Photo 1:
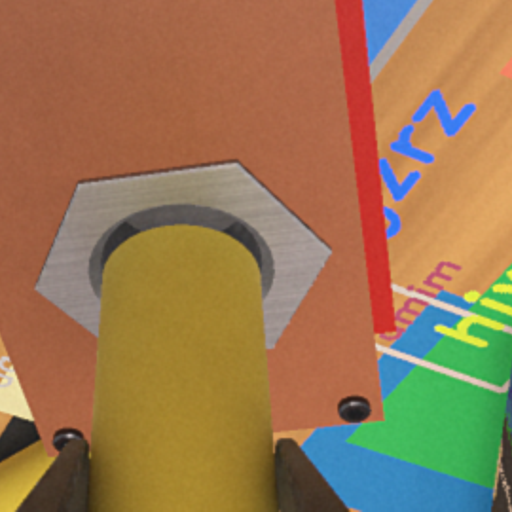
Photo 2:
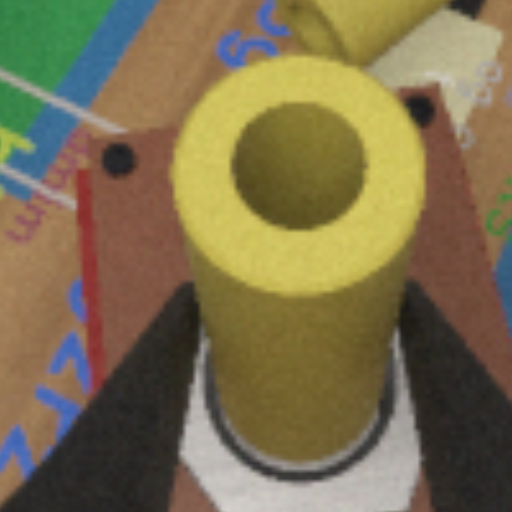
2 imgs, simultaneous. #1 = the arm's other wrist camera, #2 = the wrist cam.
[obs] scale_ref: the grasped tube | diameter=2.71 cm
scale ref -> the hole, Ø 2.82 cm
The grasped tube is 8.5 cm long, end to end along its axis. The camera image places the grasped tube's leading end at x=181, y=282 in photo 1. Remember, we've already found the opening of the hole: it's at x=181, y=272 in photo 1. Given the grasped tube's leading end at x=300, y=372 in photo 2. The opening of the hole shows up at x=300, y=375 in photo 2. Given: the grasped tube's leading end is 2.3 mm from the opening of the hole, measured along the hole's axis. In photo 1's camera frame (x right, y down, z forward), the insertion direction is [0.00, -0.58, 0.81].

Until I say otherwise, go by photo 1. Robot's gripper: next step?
It's lined up and straight, so guide it straight in.
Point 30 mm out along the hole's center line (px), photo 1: x=181, y=417
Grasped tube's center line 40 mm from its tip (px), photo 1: x=182, y=489
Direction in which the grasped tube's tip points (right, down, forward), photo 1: [0.00, -0.58, 0.81]
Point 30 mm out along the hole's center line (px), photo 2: x=299, y=322
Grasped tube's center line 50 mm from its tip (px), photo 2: x=299, y=270
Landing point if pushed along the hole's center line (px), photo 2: x=300, y=375
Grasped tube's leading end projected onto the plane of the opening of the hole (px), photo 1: x=181, y=272
